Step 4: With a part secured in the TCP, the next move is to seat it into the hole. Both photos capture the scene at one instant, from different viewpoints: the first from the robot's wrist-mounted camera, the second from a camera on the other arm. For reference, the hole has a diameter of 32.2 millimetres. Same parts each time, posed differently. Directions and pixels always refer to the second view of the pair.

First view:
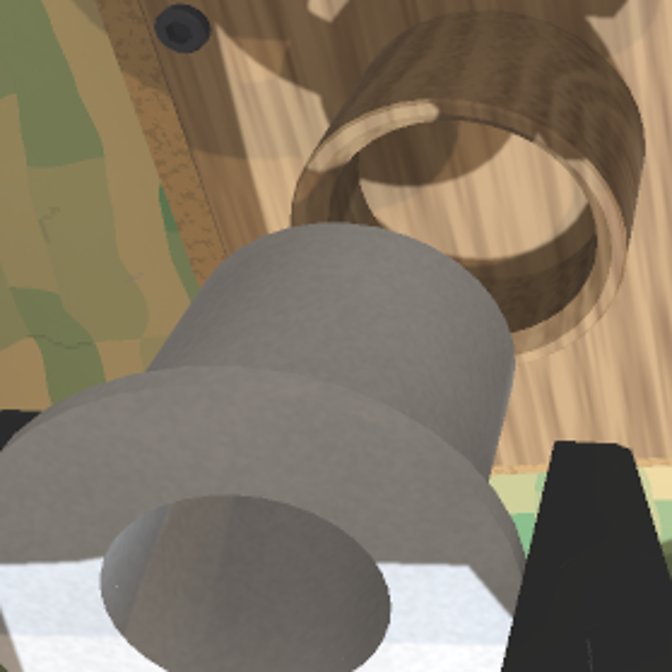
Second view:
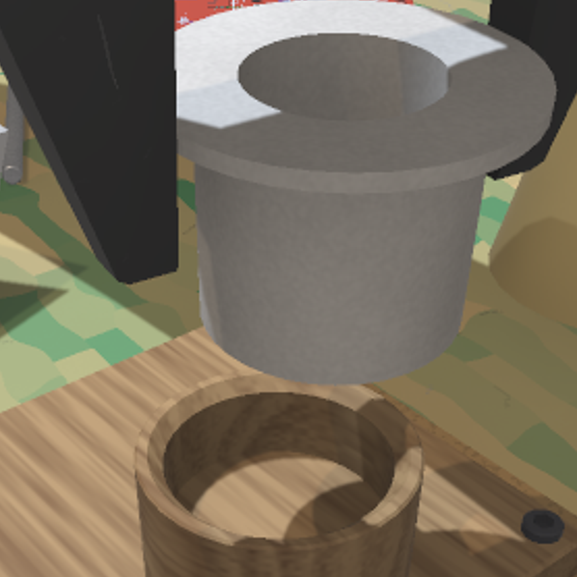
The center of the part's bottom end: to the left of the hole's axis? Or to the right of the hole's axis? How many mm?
right, 6 mm
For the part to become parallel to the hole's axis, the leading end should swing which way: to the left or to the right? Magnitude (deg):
0°
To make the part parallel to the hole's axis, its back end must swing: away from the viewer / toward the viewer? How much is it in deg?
away, 3°

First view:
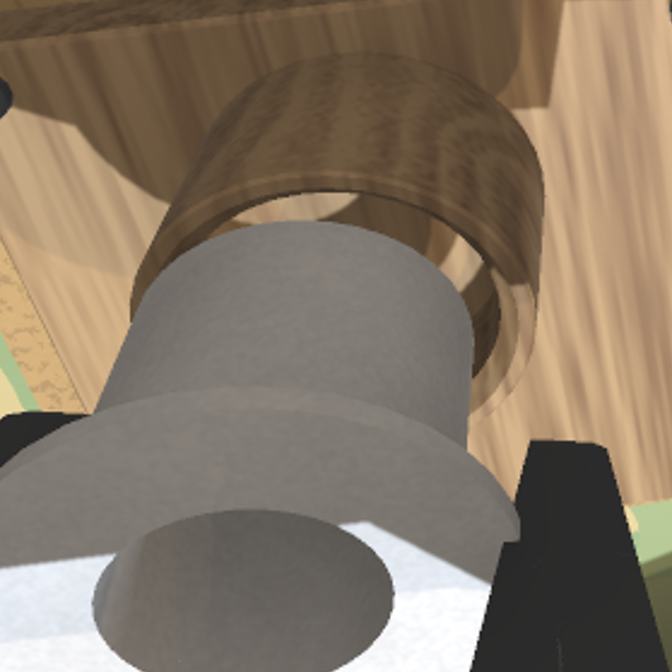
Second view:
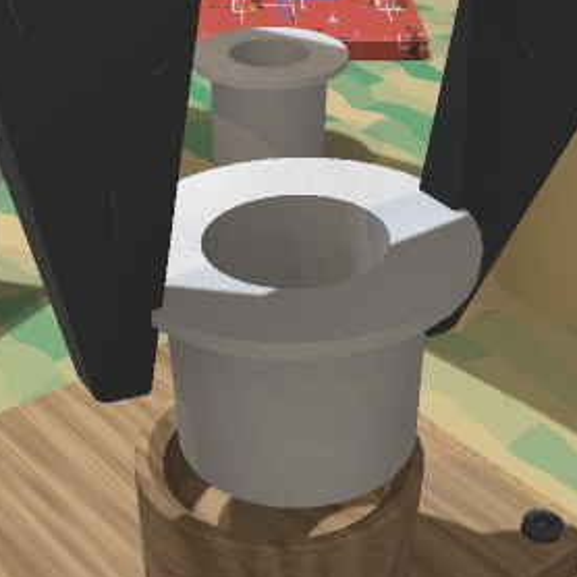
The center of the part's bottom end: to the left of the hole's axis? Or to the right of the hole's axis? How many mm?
right, 2 mm
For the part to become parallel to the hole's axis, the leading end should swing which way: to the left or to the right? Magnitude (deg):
left, 2°
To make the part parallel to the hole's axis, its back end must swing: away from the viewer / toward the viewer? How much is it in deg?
away, 1°

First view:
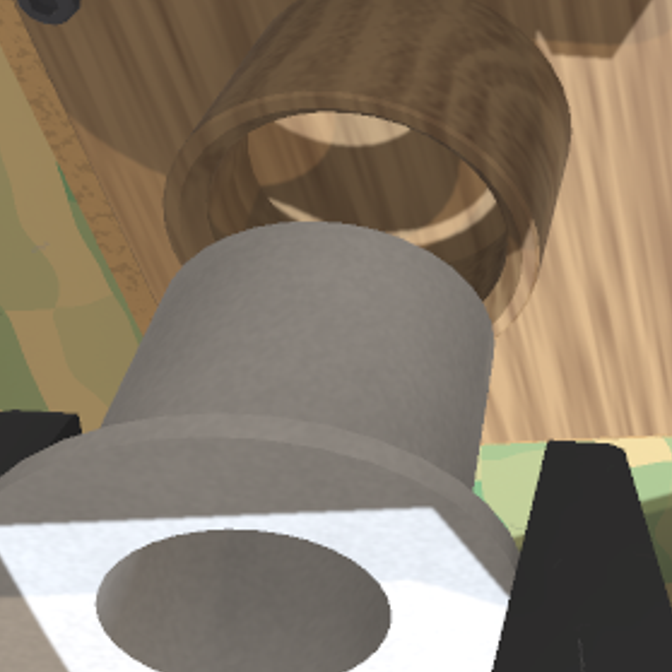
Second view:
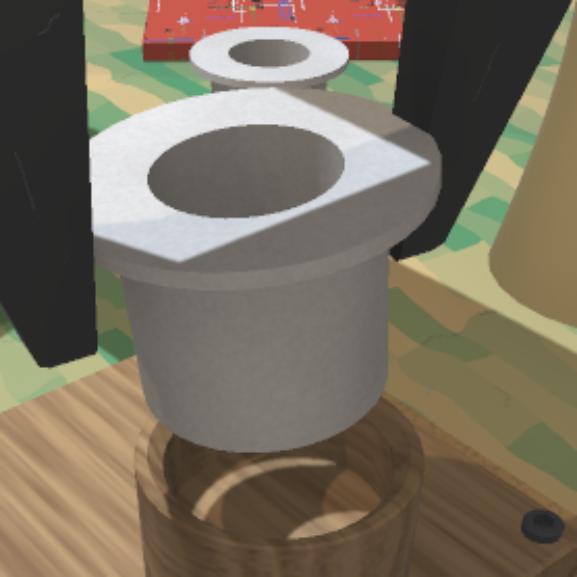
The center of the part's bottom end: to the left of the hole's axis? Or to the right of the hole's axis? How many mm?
left, 2 mm
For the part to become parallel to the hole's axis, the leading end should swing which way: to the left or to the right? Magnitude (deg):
left, 5°
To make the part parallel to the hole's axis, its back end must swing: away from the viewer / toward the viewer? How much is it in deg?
away, 2°

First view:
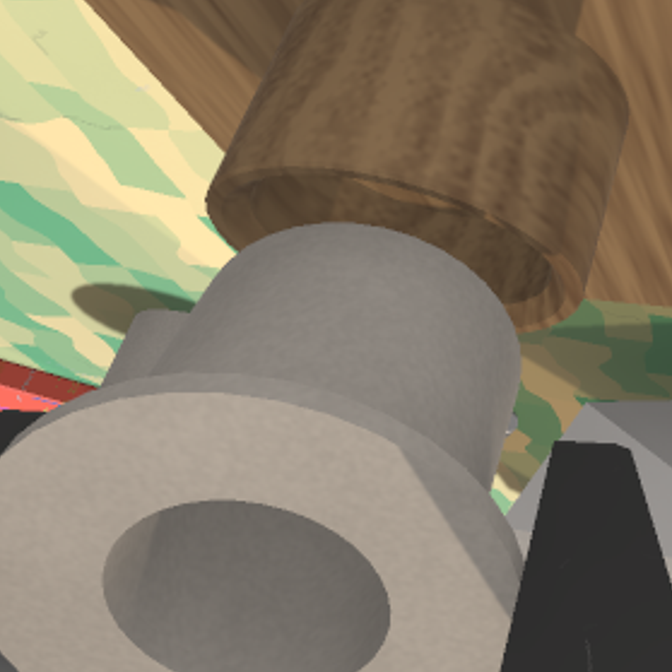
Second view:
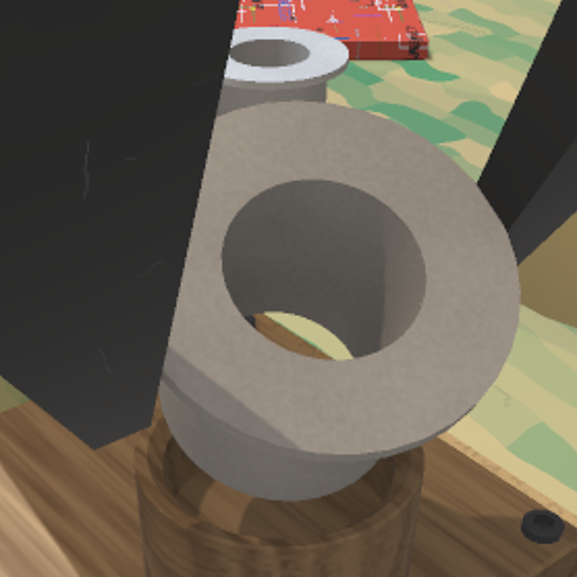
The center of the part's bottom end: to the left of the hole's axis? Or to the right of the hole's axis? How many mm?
0 mm
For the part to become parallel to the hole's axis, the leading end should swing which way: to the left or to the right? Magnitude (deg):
right, 9°
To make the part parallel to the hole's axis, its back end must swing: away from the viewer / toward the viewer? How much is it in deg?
away, 28°

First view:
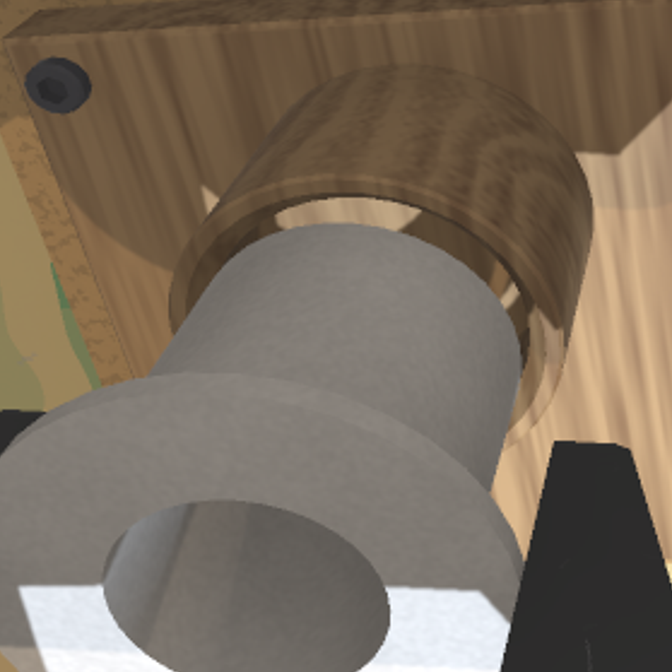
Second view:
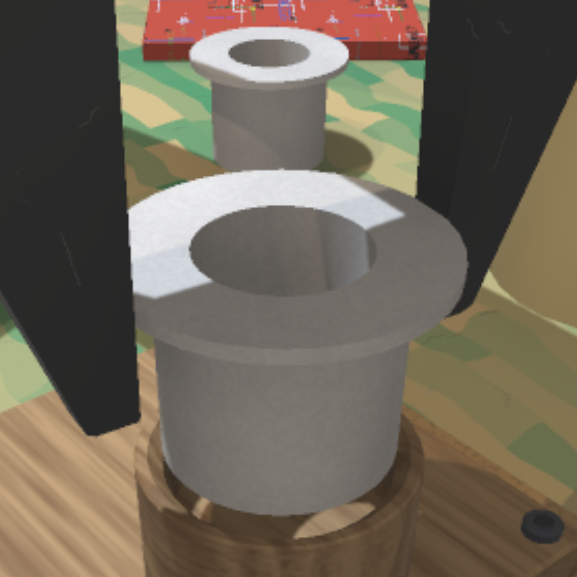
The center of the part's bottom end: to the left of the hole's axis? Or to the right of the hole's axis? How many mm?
0 mm
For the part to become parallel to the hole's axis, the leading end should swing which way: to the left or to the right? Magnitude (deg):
0°
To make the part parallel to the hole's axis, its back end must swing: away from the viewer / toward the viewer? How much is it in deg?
0°
